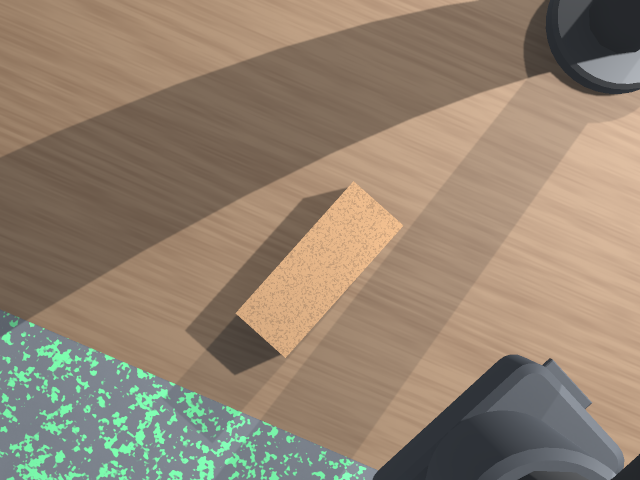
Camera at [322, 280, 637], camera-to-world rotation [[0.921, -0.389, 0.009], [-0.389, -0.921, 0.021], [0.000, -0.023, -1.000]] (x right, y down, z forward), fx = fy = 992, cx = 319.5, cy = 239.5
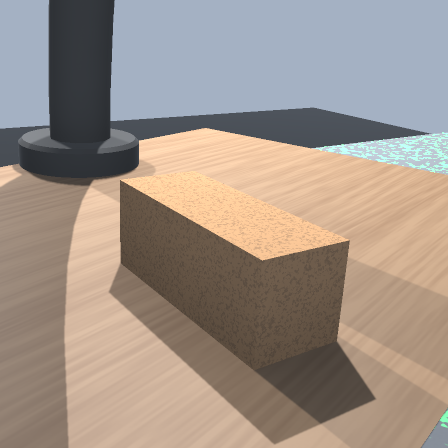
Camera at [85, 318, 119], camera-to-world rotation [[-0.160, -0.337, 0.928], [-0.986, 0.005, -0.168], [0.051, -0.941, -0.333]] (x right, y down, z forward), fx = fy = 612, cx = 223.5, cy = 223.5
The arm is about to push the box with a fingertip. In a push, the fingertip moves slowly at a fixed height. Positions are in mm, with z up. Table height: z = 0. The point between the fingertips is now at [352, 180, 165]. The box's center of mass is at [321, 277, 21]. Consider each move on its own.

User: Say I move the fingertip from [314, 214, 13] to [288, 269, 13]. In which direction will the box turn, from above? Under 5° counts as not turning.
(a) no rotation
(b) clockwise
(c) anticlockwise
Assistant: b

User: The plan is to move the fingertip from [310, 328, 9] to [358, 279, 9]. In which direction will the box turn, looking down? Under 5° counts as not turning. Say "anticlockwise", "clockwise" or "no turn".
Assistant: clockwise
